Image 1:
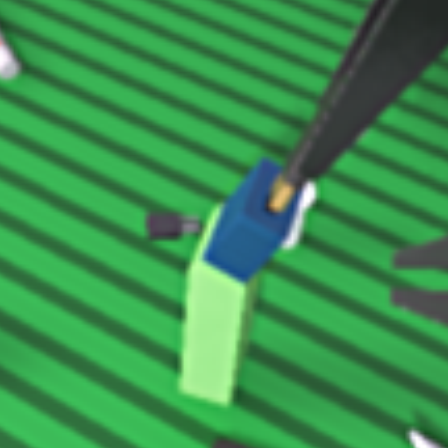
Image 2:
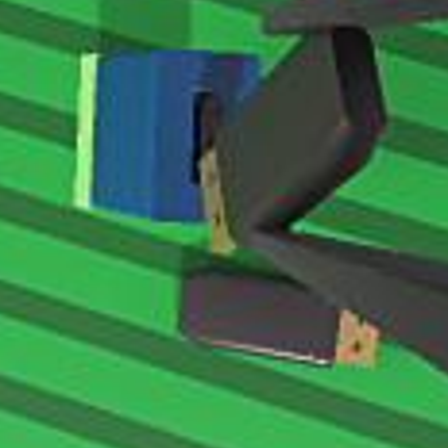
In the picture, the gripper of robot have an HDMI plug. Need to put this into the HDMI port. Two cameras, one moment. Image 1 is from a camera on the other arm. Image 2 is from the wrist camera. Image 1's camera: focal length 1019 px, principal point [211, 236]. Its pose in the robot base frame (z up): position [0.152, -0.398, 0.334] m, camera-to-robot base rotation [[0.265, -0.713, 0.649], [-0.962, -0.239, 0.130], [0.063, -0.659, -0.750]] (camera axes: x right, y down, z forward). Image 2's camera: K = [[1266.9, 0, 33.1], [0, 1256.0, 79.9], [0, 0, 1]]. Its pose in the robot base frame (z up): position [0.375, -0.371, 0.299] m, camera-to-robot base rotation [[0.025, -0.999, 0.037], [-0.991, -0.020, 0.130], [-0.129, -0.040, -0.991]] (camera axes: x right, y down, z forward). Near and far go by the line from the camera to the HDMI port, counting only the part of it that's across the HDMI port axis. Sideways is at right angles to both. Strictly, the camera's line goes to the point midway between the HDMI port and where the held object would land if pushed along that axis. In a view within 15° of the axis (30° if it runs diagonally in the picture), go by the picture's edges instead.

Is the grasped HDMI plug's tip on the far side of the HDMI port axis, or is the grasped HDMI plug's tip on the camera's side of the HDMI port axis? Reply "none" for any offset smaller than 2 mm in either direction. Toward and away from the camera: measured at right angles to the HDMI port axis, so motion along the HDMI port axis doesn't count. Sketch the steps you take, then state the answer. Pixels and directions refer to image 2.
Image 2: tip at [218, 208], HDMI port at [207, 137]
Image 1: tip at [277, 201], HDMI port at [275, 197]
Let g be the gap along the axis, d the offset away from image 2's camera, and s the offset downward in image 2
s ≈ 10.4 mm
In image 2 it looks 2.2 mm out along the axis: 0.4 g + 0.91 d - 0.06 s = 2.2
In image 1 it looks -0.4 mm out along the axis: 0.72 g + 0.14 d - 0.68 s = -0.4
Solving: g = 9.5 mm, d = -1.1 mm
Answer: none
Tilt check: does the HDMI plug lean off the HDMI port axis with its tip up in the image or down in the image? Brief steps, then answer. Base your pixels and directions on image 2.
Tip at [218, 208]
30 mm back along its center line: [304, 126]
If it were straight, that would be at [320, 226]
The difference has a component of 97.6 px up in the image
At about 8.03 px/mm, that's 97.6 / 8.03 = 12.2 mm
Its rear end leans asin(12.2 / 30) = 24° that way, so its tip points down in the image
Answer: Down
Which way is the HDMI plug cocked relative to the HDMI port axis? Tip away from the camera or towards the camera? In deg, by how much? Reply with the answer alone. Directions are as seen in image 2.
4° away
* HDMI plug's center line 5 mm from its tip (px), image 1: [285, 187]
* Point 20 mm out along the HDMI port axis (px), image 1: [307, 161]
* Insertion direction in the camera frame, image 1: [-0.44, 0.51, 0.74]
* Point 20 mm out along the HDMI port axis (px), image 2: [265, 140]
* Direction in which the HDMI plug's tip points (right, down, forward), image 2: [-0.23, 0.43, 0.87]
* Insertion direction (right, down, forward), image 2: [-0.27, 0.02, 0.96]
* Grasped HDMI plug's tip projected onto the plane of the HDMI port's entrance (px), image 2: [193, 203]
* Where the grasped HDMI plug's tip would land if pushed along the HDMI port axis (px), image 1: [262, 217]
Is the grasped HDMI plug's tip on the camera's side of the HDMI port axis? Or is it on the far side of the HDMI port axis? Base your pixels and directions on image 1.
Camera's side
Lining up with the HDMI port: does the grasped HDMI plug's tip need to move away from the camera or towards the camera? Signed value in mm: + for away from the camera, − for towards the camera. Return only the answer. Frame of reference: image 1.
10.4
